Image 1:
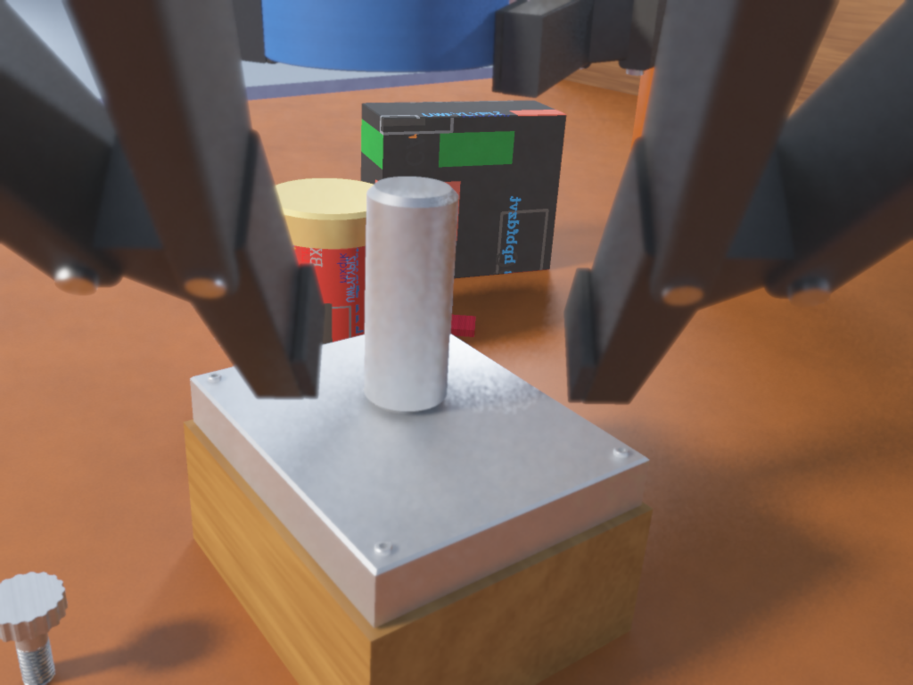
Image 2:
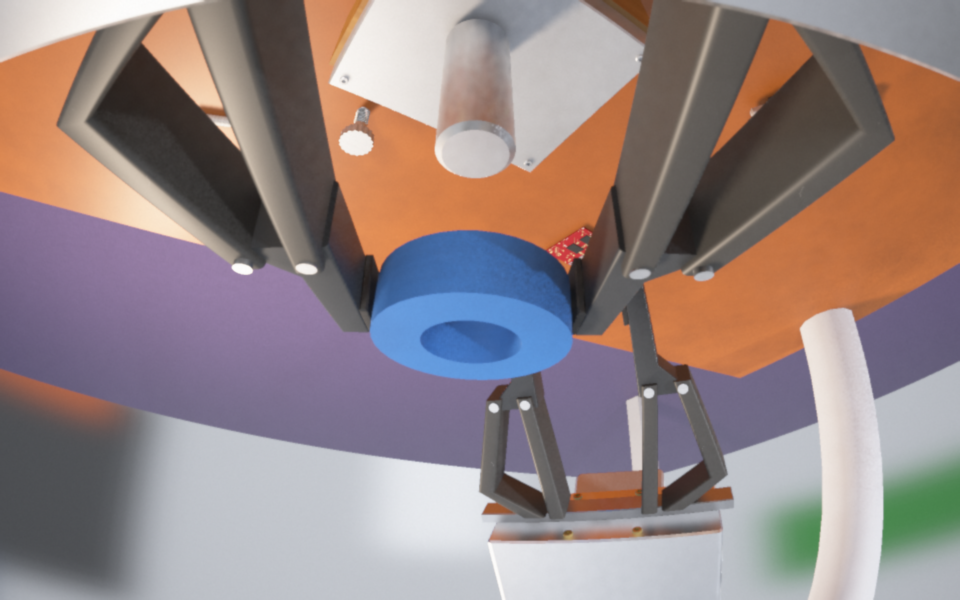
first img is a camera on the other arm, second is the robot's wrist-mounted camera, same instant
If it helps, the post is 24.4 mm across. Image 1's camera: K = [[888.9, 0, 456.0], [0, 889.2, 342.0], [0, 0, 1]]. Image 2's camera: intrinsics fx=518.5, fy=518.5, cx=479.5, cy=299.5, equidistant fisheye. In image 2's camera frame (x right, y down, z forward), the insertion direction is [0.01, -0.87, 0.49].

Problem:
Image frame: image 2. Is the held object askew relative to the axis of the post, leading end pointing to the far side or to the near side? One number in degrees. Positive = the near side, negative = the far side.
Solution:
0
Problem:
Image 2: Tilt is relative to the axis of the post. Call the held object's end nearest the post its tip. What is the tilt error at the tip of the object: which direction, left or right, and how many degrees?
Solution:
Right, 2°
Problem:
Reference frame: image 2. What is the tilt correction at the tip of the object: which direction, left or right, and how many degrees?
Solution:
Left, 2°
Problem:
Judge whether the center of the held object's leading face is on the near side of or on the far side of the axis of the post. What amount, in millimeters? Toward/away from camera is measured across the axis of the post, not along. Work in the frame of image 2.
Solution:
Far side, 18.1 mm
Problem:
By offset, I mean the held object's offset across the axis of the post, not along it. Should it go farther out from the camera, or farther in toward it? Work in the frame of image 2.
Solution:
Farther in toward the camera, 18.1 mm.
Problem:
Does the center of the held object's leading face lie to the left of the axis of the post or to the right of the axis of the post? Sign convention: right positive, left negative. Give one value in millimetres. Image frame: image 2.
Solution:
0.2
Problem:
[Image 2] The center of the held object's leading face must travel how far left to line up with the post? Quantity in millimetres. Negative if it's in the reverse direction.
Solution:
0.2
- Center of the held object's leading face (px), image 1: [387, 55]
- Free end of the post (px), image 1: [413, 186]
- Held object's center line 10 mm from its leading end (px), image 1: [386, 9]
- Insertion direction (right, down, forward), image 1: [-0.06, 0.90, 0.43]
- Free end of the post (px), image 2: [475, 155]
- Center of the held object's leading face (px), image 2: [474, 287]
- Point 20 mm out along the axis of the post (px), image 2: [474, 205]
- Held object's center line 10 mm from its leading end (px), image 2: [472, 318]
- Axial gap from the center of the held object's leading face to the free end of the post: 35.2 mm
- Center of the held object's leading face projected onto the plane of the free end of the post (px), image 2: [475, 194]
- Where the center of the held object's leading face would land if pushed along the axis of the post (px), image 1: [383, 204]
